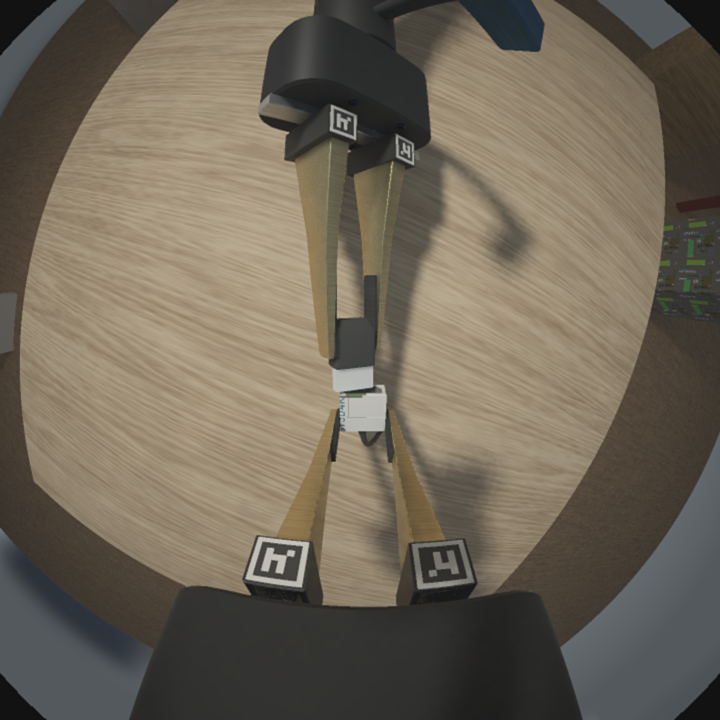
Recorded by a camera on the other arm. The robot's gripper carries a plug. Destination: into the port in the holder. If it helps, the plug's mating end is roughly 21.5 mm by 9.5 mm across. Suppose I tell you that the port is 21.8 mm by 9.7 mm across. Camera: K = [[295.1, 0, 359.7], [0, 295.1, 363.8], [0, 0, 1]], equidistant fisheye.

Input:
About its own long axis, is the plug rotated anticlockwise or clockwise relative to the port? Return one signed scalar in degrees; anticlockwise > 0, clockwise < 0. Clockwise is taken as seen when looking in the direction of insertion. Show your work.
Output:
Across its tip, its midline runs from [333, 389] to [369, 384]
Matched to the port, that would run from [332, 387] to [371, 387]
So it's rolled about 21° anticlockwise
=> 21
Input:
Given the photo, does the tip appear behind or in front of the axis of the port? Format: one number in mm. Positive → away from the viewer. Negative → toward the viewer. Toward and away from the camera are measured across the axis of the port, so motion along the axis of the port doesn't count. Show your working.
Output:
Tip at [351, 387], port at [362, 389]
Gap along the axis ≈ 1.9 mm
Pushed straight in, it lands at [351, 390]
Its miss has a component of 0.7 px toward the viewer
Scale that way ≈ 0.76 px/mm
Offset = 0.7 / 0.76 = 0.9 mm
=> -0.9
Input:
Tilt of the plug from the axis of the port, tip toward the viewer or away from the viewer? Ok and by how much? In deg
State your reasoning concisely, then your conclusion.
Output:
If it were straight, the plug would be seen about 65° from end-on
It's seen about 70° from end-on
Its back end leans 70 - 65 = 5° away from the viewer, so its tip points toward the viewer
=> toward, 5°
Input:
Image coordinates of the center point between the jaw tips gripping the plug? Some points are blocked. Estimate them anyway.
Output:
[351, 352]
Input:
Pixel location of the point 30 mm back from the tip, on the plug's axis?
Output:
[351, 334]
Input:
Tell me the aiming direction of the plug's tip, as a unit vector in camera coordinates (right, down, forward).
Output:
[0.00, 0.96, 0.26]
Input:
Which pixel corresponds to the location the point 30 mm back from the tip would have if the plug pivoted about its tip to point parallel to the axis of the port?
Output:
[351, 335]
